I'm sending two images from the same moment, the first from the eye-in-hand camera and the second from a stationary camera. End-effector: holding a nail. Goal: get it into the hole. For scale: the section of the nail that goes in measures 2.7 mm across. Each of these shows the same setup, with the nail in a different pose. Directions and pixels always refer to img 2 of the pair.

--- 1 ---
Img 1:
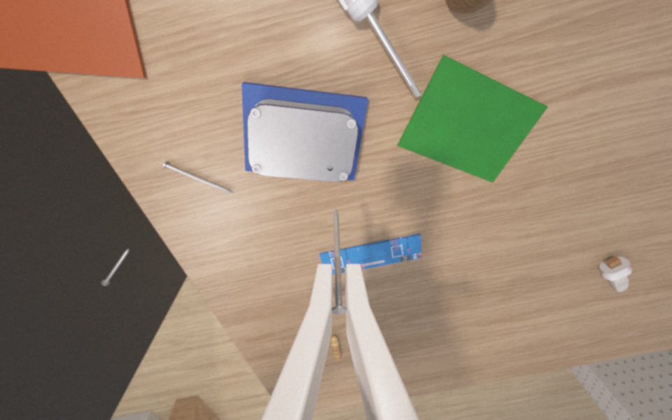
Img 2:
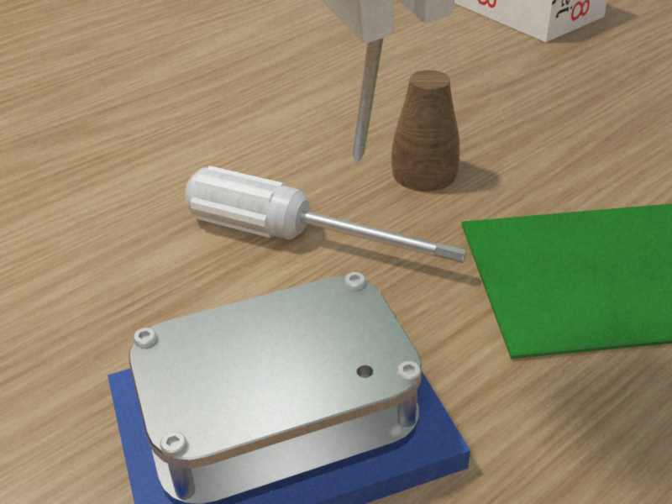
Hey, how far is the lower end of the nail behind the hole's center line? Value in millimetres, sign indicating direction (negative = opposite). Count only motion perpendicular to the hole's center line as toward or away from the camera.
3
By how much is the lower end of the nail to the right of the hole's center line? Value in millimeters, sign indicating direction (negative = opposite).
-2
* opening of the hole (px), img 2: (364, 371)

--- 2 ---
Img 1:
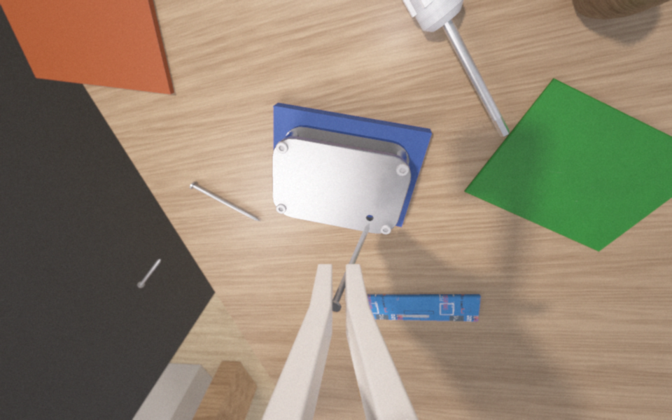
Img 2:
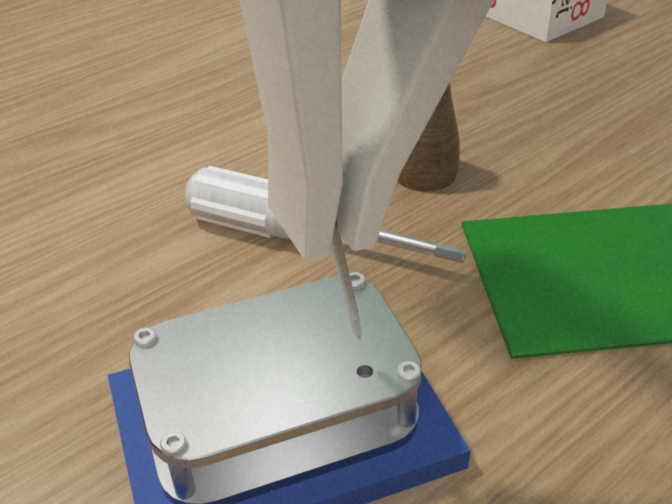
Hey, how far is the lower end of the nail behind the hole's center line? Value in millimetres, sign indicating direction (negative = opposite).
2
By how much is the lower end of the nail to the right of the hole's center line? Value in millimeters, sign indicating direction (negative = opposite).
-1
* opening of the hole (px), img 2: (364, 371)

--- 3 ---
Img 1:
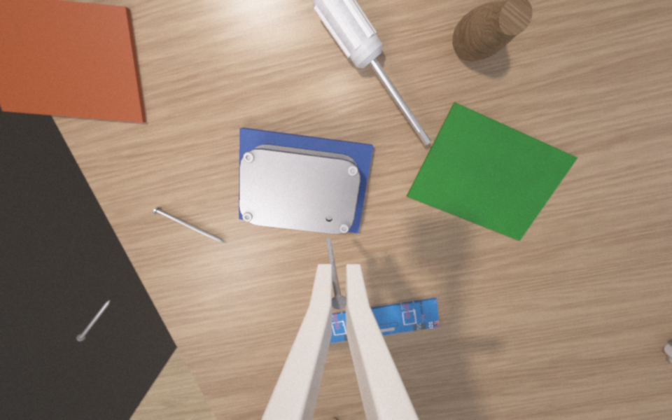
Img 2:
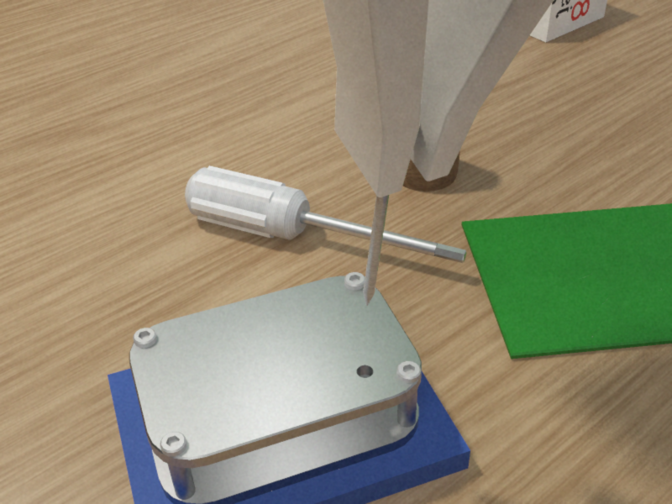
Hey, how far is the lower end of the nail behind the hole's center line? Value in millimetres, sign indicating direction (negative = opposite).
-1
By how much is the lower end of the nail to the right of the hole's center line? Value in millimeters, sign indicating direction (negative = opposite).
1
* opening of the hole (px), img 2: (364, 371)

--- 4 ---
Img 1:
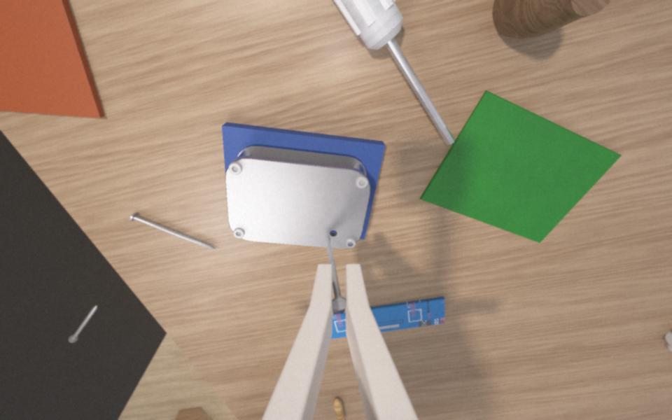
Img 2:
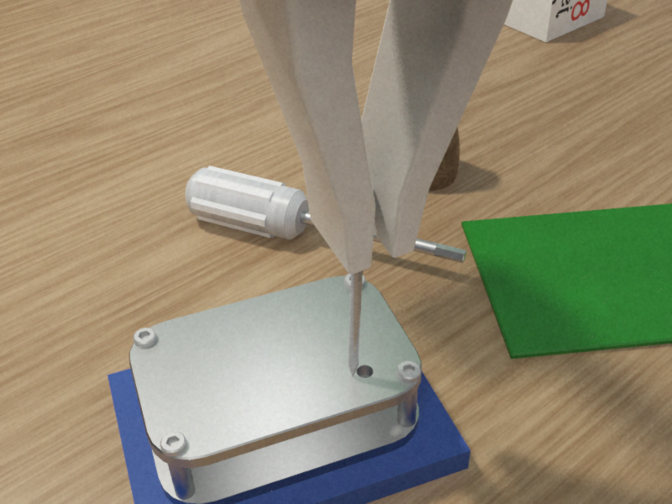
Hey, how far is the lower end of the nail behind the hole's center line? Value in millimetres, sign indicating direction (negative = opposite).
-2
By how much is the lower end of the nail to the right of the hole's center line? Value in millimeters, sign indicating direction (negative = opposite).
-3
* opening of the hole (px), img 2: (364, 371)

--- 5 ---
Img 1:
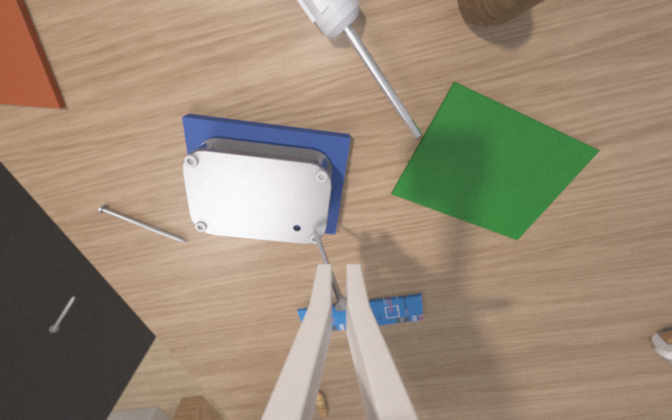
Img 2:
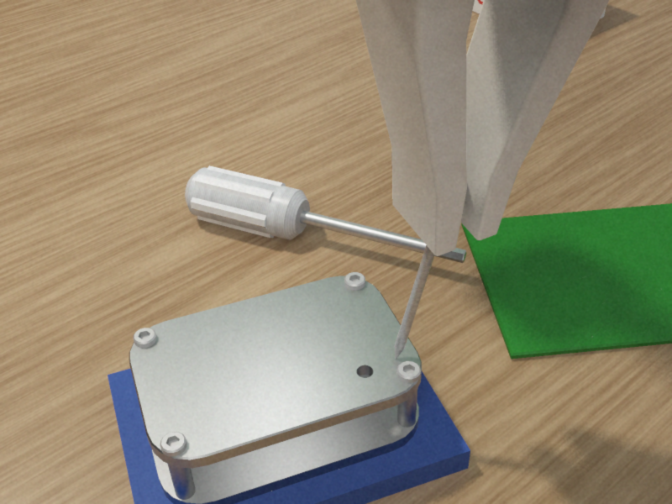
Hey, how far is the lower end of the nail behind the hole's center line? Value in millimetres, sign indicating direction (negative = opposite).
5
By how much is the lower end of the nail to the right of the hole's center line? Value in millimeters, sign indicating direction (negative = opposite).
8
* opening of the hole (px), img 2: (364, 371)

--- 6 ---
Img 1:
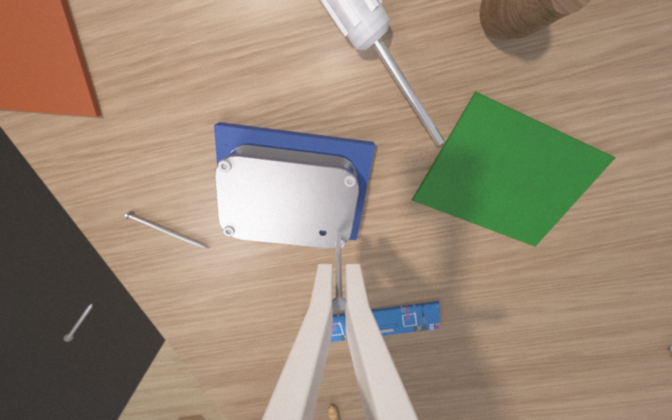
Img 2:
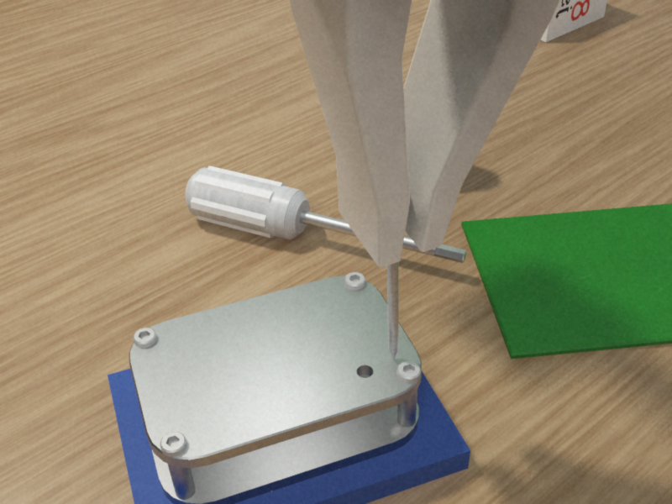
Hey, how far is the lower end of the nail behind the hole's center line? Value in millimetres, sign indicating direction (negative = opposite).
4
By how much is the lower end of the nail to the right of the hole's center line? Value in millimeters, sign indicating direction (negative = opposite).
7
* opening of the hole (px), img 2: (364, 371)
